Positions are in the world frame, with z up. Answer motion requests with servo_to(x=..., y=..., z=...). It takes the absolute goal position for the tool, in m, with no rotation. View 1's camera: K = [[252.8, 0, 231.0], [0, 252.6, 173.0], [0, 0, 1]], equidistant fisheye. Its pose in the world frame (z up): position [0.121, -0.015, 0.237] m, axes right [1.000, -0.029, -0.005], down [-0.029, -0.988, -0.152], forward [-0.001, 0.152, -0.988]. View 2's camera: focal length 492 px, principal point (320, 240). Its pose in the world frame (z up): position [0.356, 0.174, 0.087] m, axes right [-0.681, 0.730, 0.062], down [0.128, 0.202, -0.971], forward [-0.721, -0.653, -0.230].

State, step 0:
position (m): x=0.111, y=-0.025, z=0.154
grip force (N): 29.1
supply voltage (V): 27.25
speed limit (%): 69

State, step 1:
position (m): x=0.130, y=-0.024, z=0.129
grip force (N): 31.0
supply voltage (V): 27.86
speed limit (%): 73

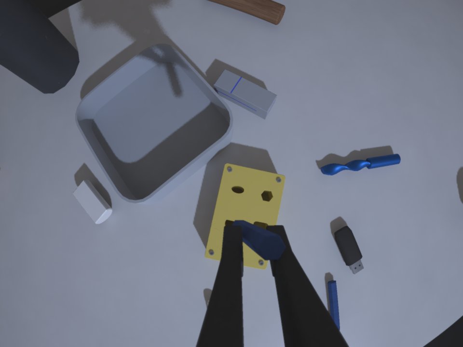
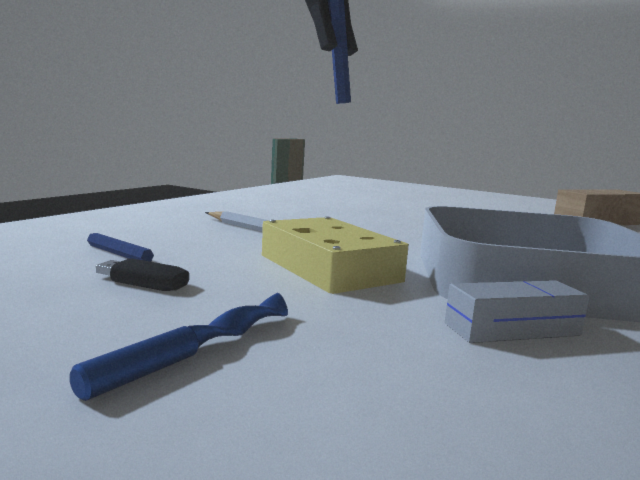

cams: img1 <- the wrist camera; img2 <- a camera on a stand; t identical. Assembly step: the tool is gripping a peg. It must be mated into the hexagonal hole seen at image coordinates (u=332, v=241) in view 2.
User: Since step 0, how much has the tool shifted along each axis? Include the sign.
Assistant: x=0.019, y=0.001, z=-0.025
